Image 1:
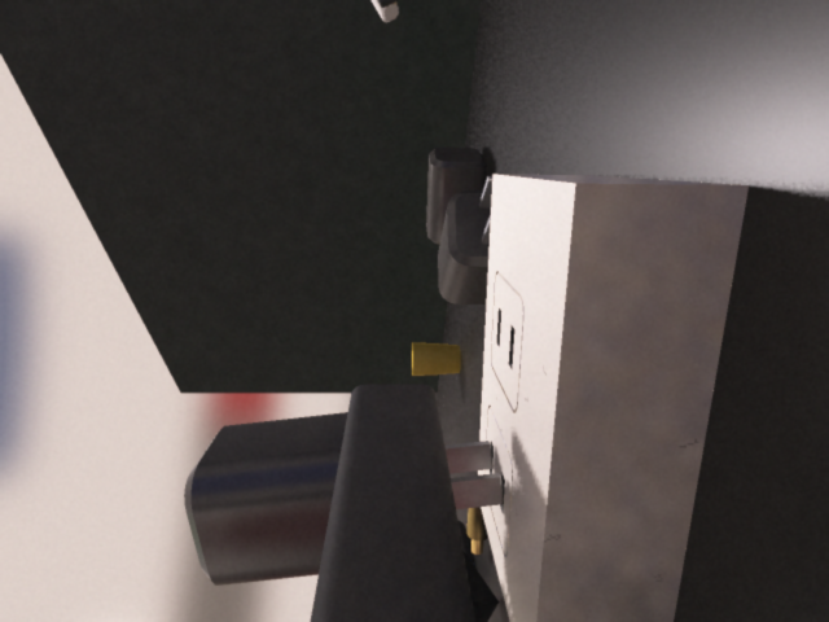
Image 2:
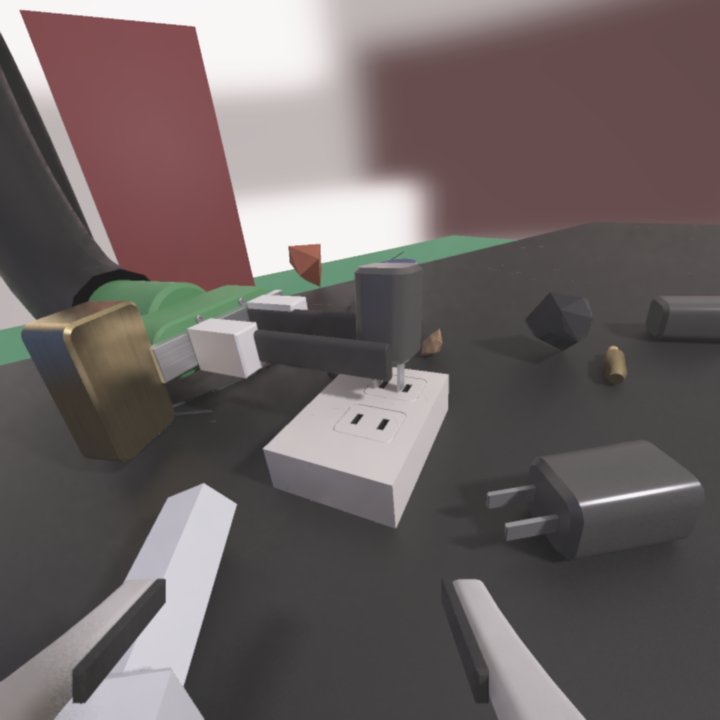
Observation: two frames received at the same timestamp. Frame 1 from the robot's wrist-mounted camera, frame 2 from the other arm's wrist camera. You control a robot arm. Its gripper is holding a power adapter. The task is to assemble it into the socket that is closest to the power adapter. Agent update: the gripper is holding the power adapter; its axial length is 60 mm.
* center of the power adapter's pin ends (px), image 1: (496, 470)
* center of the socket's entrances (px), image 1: (496, 475)
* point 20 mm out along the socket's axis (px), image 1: (404, 476)
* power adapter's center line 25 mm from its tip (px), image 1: (378, 483)
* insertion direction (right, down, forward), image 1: [1.00, 0.00, 0.04]
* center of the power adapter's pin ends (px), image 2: (389, 387)
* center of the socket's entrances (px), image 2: (395, 386)
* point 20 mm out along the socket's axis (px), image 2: (393, 351)
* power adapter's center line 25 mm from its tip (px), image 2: (388, 340)
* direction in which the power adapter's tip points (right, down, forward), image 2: [0.03, 0.94, 0.35]
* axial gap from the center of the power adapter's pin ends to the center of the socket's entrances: 0.6 mm
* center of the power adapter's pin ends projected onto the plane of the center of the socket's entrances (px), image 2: (389, 388)
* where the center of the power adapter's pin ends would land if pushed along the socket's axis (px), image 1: (499, 470)
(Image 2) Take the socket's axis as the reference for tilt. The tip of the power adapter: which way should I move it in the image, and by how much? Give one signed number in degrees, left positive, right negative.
-4°
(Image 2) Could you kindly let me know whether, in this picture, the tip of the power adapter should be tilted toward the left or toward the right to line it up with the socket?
The tip should be tilted toward the right.
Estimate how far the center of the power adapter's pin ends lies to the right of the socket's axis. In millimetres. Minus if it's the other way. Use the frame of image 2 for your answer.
-3.2
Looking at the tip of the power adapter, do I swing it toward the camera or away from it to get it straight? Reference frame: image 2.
Away
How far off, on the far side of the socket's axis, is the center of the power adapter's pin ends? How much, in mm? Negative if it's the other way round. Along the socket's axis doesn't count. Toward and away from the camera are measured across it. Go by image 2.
-1.5
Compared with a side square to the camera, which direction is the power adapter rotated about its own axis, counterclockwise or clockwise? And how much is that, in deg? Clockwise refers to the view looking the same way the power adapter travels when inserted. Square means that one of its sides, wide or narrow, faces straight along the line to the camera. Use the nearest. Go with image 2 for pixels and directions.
22° clockwise
